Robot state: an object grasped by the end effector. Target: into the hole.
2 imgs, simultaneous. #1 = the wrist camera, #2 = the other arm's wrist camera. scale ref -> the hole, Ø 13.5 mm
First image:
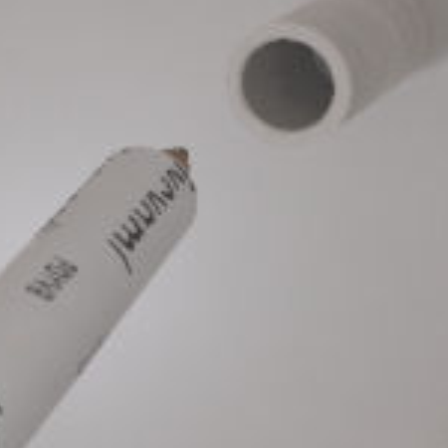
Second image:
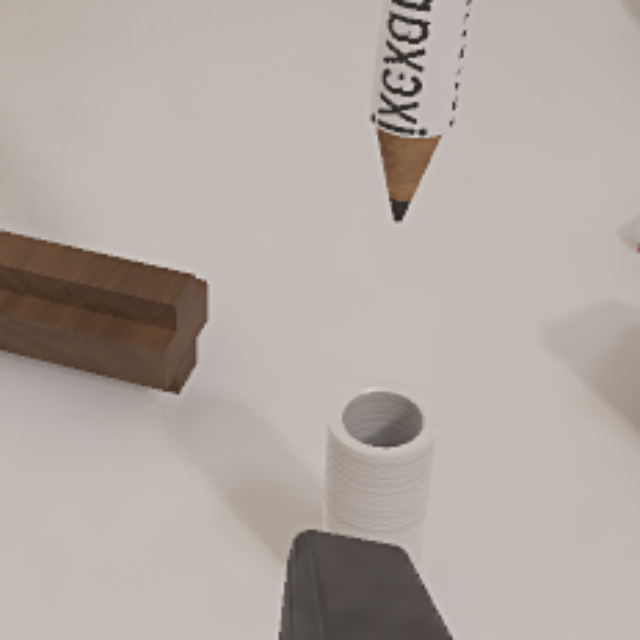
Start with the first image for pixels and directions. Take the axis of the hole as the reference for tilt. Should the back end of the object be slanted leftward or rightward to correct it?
It should be slanted leftward.
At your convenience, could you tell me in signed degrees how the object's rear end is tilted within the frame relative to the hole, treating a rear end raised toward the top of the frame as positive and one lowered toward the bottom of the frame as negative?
-3.5°
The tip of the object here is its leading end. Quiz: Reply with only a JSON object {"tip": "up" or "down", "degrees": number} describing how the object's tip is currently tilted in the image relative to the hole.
{"tip": "up", "degrees": 3.5}
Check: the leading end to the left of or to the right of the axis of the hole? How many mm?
0 mm
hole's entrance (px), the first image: (286, 85)
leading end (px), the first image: (182, 152)
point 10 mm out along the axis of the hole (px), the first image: (262, 100)
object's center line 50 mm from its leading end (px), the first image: (54, 304)
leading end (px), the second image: (397, 220)
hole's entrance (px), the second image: (382, 416)
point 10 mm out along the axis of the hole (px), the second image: (386, 371)
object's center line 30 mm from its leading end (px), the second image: (421, 32)
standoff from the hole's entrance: 40 mm
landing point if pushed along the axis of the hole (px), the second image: (382, 415)
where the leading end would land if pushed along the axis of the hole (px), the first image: (287, 86)
